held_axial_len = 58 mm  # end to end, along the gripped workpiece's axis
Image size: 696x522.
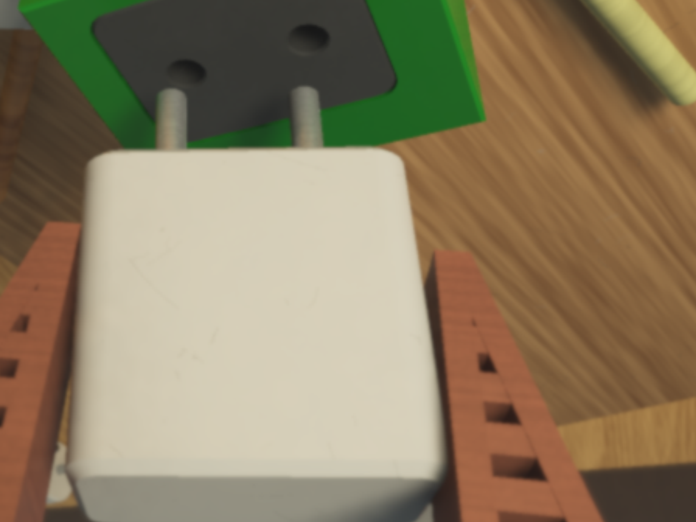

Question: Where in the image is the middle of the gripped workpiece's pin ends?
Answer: [236, 94]
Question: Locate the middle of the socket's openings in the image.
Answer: [245, 57]
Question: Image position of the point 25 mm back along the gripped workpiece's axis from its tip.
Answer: [242, 244]
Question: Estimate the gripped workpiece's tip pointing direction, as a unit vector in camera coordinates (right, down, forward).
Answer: [0.02, -0.82, 0.57]
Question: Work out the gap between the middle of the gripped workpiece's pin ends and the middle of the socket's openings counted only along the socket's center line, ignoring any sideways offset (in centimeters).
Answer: 0.5 cm
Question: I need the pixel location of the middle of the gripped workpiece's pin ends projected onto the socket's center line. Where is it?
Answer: [244, 81]
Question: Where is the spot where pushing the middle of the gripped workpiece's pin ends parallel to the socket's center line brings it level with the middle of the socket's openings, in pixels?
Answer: [237, 70]
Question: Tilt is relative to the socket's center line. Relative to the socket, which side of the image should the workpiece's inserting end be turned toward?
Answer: Right
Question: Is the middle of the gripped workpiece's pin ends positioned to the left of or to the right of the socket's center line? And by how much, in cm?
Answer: left, 0.1 cm
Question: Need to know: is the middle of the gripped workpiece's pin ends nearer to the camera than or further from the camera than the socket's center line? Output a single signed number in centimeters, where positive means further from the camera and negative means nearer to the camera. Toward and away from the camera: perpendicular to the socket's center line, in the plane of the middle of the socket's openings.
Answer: 0.3
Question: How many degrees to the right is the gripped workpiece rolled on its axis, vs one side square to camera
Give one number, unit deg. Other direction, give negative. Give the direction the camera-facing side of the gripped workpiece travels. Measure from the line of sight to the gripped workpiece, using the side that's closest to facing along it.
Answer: 3
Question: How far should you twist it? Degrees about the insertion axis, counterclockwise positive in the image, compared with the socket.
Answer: +23
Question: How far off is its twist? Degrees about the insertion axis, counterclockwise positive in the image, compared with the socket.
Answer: -23
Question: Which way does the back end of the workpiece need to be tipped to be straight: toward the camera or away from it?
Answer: The back end needs to be tipped toward the camera.
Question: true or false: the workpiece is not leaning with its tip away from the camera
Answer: true
